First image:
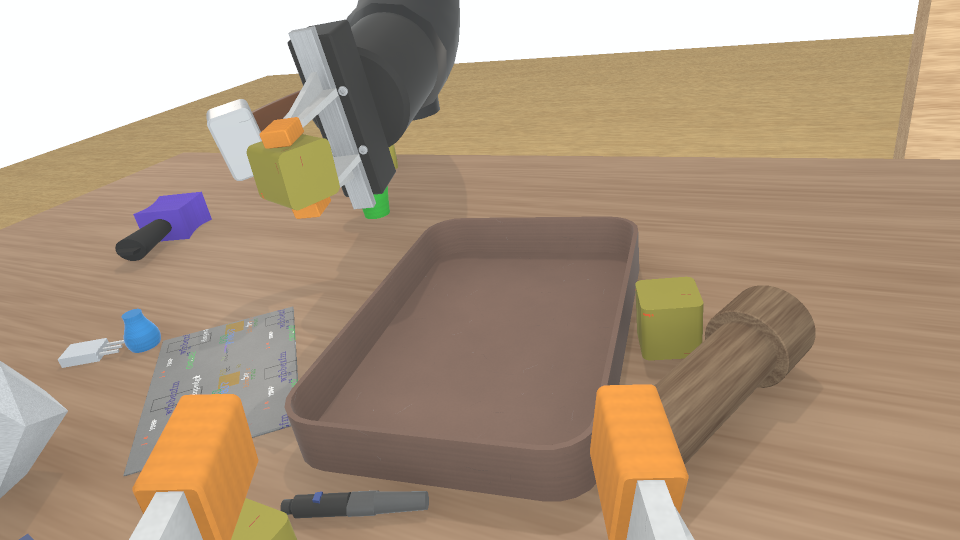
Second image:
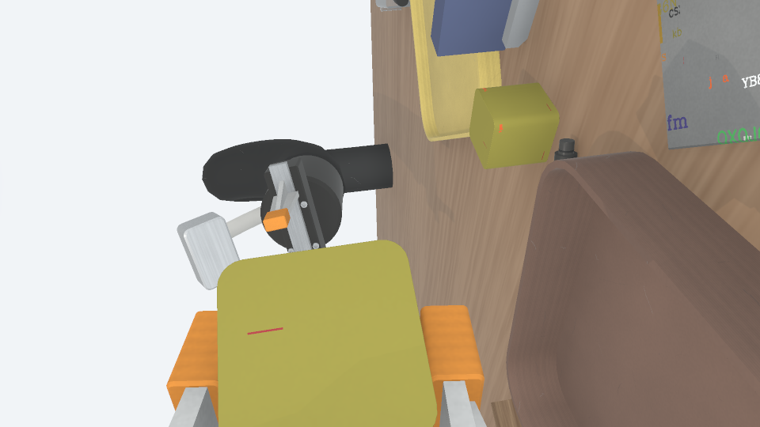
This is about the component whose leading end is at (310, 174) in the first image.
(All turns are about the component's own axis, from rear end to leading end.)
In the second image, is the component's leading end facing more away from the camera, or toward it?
Away
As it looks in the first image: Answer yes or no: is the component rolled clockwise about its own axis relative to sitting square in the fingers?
Yes
